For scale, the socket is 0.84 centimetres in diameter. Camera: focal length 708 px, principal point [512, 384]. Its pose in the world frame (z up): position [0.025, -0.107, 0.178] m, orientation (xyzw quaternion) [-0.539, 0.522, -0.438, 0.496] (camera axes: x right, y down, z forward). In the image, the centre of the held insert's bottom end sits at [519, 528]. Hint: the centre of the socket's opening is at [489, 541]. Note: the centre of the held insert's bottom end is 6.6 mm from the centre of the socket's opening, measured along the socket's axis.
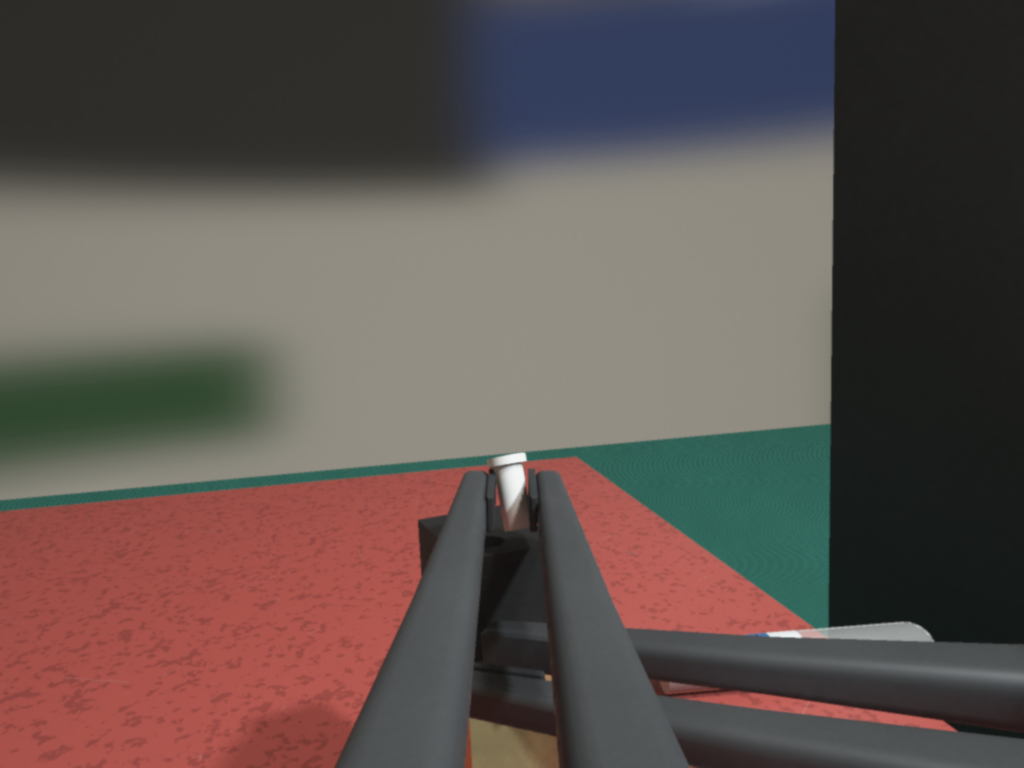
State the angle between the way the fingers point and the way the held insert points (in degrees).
111 degrees

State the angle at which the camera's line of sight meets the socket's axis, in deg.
70 degrees

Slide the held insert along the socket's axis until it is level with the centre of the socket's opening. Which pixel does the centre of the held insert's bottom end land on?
[520, 554]

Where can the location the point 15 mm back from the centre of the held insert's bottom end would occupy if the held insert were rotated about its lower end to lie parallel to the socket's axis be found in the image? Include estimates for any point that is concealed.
[516, 468]

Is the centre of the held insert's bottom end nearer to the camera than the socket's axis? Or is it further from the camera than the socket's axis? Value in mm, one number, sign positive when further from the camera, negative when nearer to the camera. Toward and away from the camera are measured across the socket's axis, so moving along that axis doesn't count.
-10.4

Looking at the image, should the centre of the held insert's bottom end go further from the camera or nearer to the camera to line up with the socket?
further

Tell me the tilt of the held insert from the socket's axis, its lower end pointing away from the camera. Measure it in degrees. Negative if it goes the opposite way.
-16

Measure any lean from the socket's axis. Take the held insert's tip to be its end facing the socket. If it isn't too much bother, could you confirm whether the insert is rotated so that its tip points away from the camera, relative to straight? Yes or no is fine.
No

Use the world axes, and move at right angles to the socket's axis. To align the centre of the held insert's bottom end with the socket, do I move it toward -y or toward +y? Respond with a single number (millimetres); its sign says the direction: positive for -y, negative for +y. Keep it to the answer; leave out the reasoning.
-8.7

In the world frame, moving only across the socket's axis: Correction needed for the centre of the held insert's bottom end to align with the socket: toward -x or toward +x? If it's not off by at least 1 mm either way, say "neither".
+x

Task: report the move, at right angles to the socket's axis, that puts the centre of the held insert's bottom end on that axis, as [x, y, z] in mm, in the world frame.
[9.6, 8.7, 0.0]

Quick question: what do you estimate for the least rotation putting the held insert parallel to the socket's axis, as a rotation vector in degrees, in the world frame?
[9, -15, 0]
